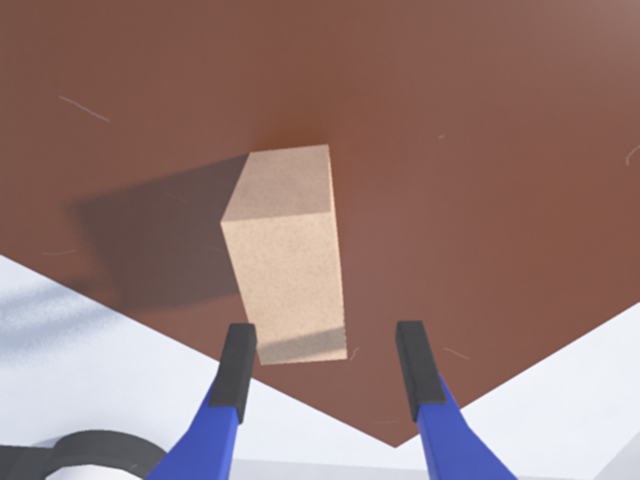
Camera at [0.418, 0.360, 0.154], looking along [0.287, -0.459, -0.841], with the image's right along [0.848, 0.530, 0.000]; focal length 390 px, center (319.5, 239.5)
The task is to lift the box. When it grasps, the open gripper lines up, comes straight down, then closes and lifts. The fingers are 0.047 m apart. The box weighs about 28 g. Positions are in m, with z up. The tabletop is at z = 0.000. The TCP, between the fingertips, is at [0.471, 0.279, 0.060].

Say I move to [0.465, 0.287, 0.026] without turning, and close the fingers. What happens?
A finger hits the box on the way in.

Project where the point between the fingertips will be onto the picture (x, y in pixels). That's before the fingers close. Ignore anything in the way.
[322, 250]

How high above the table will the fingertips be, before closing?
0.026 m

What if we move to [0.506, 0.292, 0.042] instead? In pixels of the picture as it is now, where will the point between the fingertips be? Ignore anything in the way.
[419, 310]

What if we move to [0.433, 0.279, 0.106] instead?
[178, 423]

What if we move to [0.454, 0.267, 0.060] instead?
[265, 334]

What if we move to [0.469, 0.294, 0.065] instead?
[347, 310]
